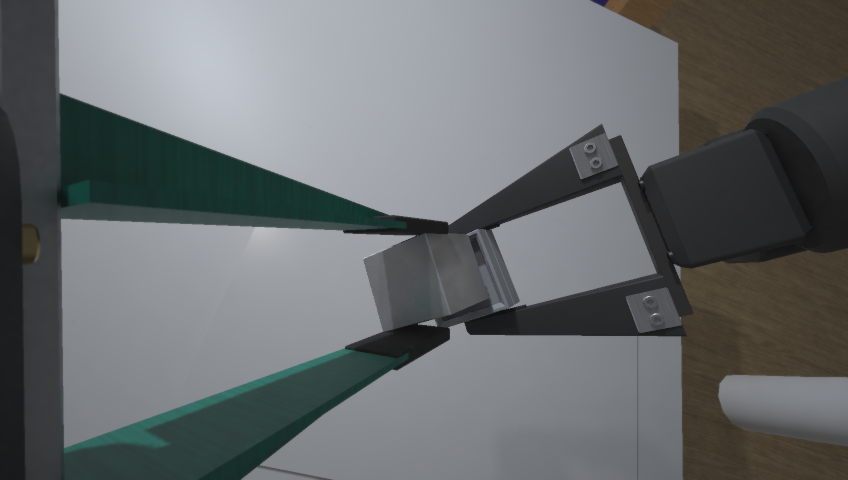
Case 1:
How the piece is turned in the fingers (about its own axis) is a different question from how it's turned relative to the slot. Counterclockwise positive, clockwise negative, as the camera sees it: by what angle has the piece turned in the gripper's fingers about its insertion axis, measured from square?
18.4°
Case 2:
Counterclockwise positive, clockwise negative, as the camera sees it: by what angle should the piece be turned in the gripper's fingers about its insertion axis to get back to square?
-18.4°
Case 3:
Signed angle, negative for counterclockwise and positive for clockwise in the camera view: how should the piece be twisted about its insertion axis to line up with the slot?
-2.9°
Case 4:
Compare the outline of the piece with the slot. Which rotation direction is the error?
Clockwise
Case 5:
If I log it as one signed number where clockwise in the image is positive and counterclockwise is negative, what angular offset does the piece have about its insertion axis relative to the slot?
2.9°
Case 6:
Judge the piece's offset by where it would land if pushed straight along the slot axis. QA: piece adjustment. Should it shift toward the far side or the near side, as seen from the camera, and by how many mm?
Near side, 1 mm
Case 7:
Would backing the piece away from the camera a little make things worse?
Yes
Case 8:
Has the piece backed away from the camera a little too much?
Yes
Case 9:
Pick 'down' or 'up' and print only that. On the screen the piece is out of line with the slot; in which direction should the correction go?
down
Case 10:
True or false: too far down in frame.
False
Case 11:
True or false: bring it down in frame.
True
